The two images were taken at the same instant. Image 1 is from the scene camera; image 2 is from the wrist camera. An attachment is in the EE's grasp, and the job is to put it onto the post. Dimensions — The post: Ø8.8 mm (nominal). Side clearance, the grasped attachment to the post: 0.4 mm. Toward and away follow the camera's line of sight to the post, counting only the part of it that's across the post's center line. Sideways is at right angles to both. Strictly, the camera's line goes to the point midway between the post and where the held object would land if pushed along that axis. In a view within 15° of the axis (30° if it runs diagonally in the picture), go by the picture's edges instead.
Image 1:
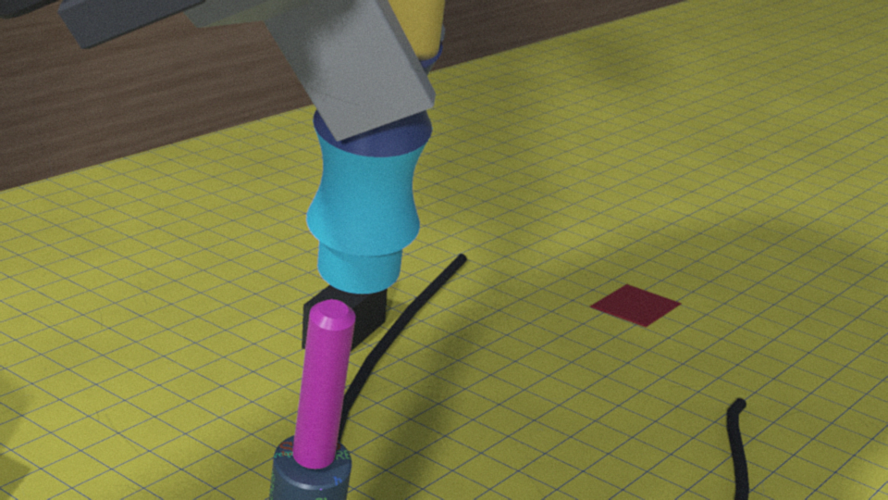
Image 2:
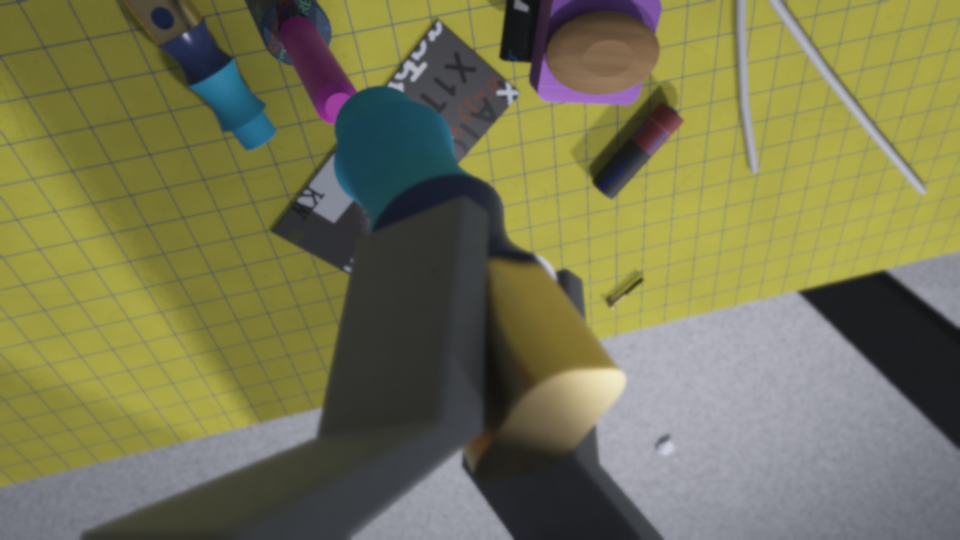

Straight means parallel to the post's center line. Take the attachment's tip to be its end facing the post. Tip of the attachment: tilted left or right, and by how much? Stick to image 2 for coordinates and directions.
Right by 2°
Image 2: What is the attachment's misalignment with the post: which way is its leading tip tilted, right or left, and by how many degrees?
Right, 2 degrees
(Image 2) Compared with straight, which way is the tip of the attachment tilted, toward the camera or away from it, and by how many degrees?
Toward the camera, 2°
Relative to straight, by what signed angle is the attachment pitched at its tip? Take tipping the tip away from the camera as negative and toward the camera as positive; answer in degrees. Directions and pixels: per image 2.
+2°
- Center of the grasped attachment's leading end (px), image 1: (358, 268)
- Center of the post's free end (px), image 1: (333, 309)
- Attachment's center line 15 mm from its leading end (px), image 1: (365, 202)
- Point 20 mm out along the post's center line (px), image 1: (344, 225)
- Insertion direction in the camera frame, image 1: [-0.15, 0.79, 0.59]
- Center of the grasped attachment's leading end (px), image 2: (377, 125)
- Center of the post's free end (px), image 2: (340, 107)
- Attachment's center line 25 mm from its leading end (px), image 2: (423, 207)
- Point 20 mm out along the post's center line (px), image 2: (369, 158)
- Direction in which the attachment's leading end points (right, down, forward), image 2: [-0.39, -0.65, 0.65]
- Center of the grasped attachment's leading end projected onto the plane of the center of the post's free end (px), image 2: (358, 97)
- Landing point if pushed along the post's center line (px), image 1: (351, 317)
